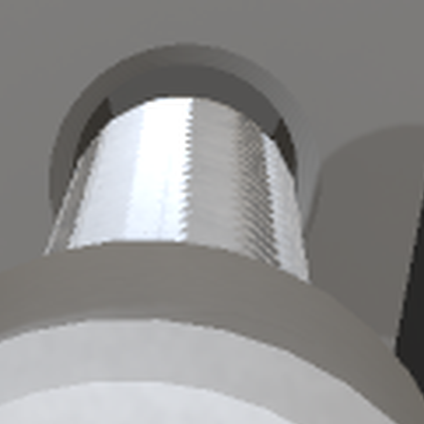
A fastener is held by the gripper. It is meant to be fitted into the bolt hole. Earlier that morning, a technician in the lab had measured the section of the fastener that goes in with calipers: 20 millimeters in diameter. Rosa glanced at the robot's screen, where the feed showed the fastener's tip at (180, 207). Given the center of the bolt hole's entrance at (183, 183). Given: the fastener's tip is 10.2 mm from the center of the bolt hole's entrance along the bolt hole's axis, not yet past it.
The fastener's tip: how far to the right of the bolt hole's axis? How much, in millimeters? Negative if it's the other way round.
0
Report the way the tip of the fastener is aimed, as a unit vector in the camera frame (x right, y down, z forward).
[0.10, -0.36, 0.93]
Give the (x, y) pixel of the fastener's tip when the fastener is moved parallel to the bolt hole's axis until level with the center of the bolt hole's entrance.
(183, 185)
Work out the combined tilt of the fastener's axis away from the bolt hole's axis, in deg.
0°
